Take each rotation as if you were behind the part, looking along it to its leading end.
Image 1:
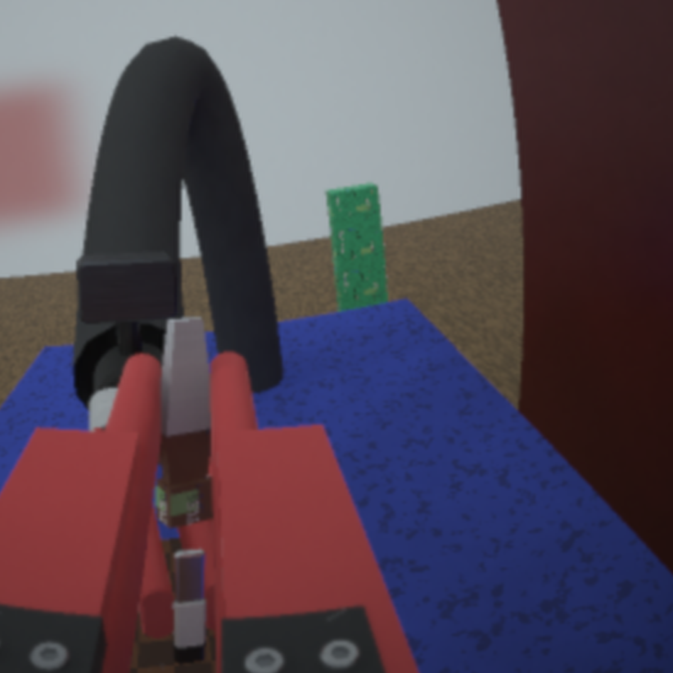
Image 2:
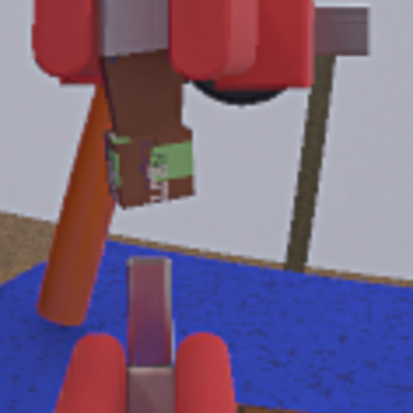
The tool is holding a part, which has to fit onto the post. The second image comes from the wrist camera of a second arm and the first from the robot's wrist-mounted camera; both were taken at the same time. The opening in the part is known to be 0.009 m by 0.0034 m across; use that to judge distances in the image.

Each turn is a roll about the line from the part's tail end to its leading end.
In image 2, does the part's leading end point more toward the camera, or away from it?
away
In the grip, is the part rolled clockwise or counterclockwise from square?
counterclockwise
